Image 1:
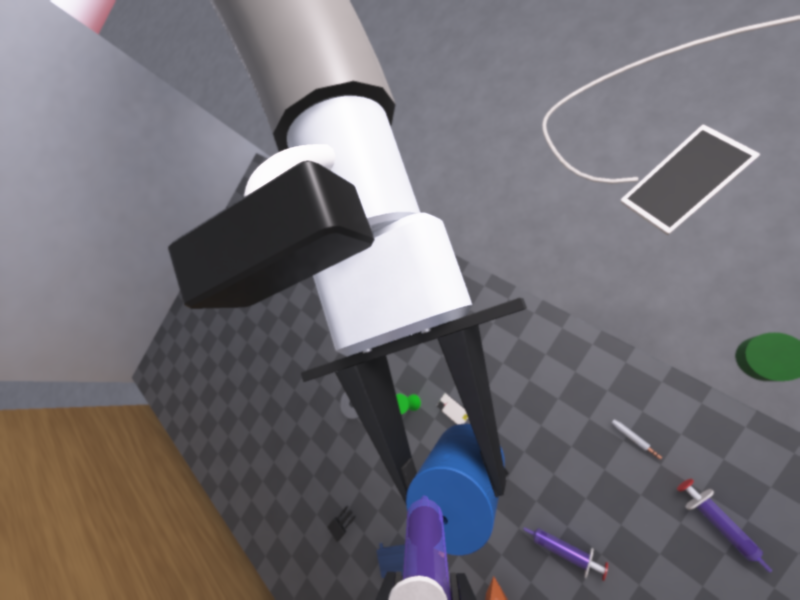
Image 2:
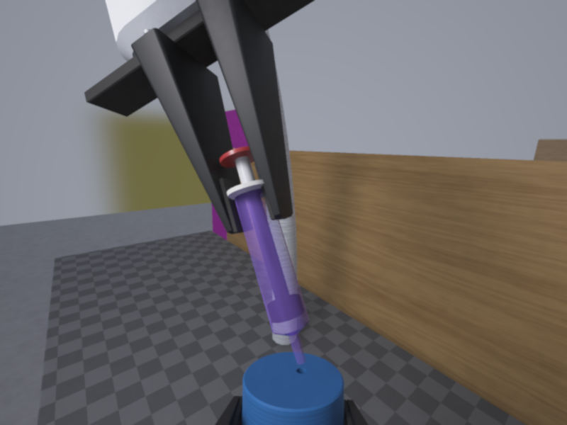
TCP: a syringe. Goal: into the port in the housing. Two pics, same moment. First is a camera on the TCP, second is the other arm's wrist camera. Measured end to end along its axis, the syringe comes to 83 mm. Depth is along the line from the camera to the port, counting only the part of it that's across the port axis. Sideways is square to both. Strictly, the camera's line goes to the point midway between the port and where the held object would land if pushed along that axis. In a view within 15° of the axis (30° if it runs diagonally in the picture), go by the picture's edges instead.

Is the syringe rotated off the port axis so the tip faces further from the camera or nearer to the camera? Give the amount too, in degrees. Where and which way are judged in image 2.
Nearer, 2.1°
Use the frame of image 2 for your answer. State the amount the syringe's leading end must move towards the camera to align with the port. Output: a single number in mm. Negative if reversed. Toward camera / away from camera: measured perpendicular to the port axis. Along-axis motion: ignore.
-17.0
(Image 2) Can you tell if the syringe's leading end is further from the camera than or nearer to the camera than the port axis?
Nearer
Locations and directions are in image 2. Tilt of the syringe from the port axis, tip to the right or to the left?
Right
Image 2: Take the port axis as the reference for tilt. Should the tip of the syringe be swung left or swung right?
It should be swung left.
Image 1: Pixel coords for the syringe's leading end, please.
(424, 499)
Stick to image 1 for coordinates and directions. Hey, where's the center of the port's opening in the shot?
(443, 520)
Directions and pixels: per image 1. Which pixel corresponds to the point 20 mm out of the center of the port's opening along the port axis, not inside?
(431, 549)
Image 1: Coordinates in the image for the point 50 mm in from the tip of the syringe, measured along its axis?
(425, 584)
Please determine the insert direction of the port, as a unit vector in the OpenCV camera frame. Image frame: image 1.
[0.35, -0.05, 0.94]
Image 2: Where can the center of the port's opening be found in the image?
(301, 370)
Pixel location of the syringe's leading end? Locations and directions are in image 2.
(301, 361)
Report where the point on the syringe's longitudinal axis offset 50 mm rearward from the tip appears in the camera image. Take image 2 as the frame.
(263, 233)
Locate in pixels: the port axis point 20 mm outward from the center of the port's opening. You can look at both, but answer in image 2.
(301, 323)
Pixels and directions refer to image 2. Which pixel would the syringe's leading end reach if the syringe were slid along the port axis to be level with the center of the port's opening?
(301, 396)
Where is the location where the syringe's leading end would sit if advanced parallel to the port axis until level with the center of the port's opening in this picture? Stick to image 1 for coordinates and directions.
(432, 484)
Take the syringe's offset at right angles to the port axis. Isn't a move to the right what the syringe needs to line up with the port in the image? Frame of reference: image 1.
Yes
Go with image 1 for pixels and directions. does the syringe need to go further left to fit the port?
no
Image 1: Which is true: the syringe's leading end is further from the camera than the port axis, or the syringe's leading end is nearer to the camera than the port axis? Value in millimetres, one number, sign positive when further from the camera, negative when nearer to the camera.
-12.8
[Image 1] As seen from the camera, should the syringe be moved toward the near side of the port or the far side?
far
